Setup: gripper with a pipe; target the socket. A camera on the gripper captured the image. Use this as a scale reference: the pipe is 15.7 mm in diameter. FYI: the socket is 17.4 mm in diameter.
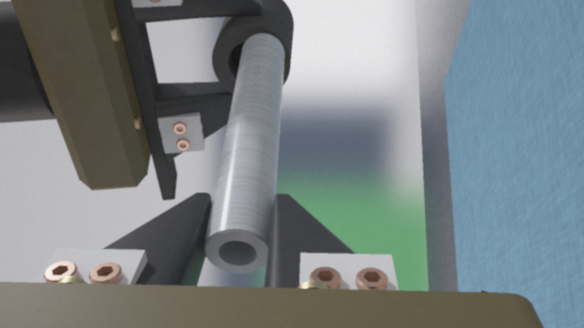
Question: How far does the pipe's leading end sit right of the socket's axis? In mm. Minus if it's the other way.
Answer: 3.6
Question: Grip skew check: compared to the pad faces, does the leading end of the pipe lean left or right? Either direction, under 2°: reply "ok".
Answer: ok
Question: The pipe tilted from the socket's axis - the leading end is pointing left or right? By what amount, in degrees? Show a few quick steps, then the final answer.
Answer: Leading end at (263, 53)
50 mm back along its center line: (253, 134)
If it were straight, that would be at (249, 126)
The difference has a component of 5.1 px right
At about 3.44 px/mm, that's 5.1 / 3.44 = 1.5 mm
Its rear end leans asin(1.5 / 50) = 2° that way, so its leading end points left
Answer: left, 2°
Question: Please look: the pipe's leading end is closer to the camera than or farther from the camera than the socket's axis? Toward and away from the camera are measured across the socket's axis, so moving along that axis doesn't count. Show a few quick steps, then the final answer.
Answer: Leading end at (263, 53), socket at (251, 64)
Gap along the axis ≈ 1.5 mm
Pushed straight in, it lands at (263, 52)
Its miss has a component of 14.7 px closer to the camera
Scale that way ≈ 2.53 px/mm
Offset = 14.7 / 2.53 = 5.8 mm
Answer: closer
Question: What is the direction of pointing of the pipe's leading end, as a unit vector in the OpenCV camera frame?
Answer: [0.02, -0.71, 0.71]
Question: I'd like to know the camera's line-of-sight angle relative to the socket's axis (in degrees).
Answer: 26°
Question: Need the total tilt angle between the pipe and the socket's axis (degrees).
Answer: 3°
